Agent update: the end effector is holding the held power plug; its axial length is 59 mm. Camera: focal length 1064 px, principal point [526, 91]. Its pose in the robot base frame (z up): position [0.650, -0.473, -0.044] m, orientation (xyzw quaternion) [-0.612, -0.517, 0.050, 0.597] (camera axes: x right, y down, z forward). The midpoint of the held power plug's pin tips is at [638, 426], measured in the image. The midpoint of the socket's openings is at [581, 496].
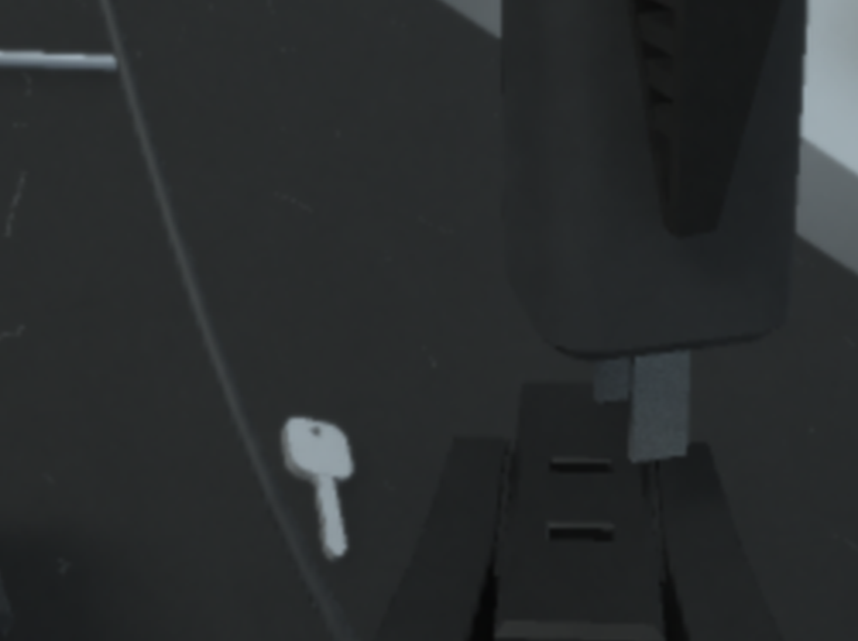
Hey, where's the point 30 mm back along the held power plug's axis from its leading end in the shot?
[643, 179]
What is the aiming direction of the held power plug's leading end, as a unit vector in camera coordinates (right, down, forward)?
[0.01, 0.97, 0.24]
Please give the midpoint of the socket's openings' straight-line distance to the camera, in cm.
13.4 cm
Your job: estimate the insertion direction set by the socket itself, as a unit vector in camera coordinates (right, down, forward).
[0.01, 0.97, 0.24]
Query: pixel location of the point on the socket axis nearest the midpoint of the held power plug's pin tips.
[581, 425]
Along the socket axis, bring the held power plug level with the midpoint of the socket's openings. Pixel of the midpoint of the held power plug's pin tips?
[636, 498]
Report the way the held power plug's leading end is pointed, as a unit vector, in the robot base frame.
[0.40, 0.41, -0.82]
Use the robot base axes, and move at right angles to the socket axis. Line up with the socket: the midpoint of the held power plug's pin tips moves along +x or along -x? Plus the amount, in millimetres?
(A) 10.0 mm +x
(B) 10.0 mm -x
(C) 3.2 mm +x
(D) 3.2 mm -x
D
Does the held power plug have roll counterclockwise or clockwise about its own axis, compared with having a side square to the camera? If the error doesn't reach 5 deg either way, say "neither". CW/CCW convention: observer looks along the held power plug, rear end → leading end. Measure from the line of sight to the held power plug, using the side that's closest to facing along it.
Counterclockwise
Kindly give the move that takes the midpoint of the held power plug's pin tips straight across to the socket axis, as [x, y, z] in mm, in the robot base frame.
[-3.2, -4.3, -3.7]
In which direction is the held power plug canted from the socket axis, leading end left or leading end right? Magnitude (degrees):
0 deg
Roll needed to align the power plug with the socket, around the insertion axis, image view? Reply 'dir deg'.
cw 16
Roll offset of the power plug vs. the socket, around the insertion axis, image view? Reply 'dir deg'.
ccw 16
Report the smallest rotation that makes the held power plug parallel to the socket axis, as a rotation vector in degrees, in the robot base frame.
[0, 0, 0]
